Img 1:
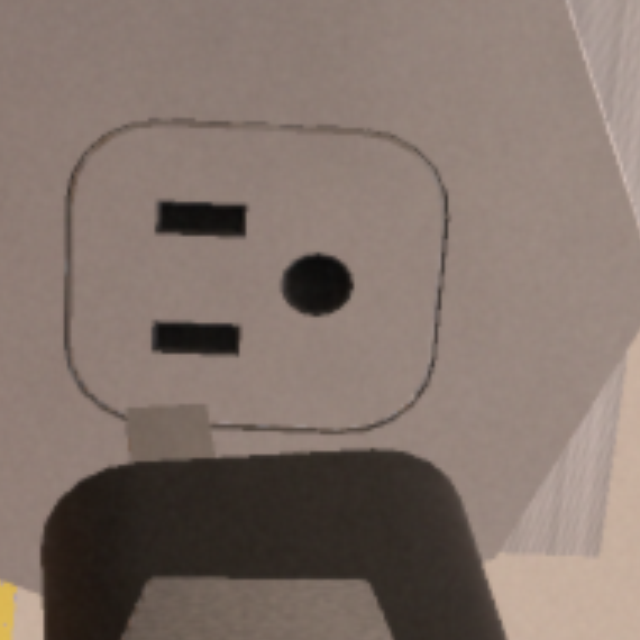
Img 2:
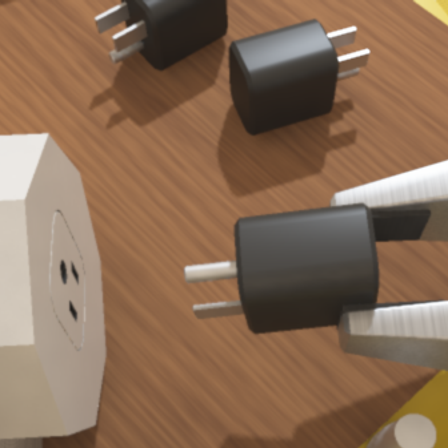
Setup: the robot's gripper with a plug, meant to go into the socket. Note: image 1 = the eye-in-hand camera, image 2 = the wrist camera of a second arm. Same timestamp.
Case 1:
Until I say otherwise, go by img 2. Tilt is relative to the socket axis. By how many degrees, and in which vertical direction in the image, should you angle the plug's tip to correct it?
4° up

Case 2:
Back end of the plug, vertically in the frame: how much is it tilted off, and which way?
4°, up

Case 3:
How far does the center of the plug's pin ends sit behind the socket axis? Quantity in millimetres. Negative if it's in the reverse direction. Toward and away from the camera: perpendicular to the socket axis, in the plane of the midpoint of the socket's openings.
+1

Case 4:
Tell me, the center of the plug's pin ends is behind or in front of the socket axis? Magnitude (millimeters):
1 mm behind

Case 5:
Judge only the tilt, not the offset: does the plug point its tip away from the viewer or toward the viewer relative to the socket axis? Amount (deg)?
6 degrees away

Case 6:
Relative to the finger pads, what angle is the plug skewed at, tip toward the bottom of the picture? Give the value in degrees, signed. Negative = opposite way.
0

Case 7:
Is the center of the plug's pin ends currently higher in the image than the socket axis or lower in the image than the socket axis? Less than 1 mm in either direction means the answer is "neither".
Lower

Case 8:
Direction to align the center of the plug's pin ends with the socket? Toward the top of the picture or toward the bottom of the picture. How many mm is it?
2 mm up
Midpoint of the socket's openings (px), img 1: (253, 282)
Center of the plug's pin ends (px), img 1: (230, 475)
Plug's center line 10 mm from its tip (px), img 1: (244, 550)
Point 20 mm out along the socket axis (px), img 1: (251, 398)
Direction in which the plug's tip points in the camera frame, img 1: [-0.12, -0.45, 0.88]
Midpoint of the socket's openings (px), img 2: (69, 283)
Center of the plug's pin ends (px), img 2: (189, 284)
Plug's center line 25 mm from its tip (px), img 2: (276, 275)
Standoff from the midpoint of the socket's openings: 34 mm
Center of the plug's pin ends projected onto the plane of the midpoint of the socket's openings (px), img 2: (70, 290)
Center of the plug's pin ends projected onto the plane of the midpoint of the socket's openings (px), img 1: (237, 266)
